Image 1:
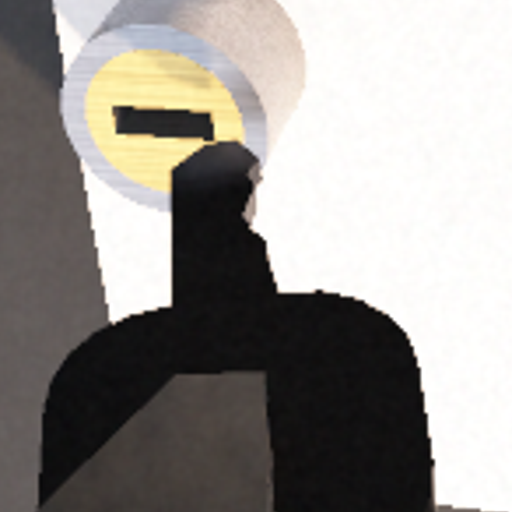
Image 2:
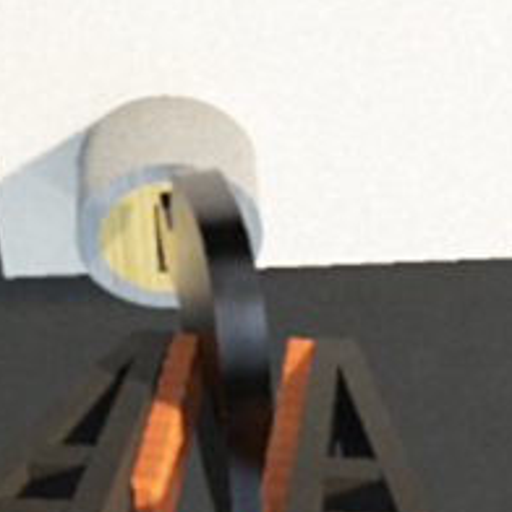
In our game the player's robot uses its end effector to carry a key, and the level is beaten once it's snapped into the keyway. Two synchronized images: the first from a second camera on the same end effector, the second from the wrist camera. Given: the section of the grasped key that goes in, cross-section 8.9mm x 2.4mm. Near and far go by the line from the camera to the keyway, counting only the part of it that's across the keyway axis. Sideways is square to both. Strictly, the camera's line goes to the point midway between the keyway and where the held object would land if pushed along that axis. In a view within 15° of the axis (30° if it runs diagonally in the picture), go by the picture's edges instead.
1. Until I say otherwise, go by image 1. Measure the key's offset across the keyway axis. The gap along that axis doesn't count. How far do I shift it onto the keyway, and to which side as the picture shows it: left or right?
5.8 mm to the left
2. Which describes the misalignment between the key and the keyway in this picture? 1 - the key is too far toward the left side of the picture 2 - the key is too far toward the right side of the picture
2
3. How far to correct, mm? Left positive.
5.8 mm
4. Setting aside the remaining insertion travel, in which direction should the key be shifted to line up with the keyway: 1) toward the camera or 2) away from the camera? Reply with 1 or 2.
2
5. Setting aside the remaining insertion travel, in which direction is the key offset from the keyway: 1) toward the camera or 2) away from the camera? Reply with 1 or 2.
1
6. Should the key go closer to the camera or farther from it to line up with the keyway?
Farther
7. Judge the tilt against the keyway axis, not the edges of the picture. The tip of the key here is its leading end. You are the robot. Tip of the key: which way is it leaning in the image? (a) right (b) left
b
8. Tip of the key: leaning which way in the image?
Left
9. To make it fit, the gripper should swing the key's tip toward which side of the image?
Right
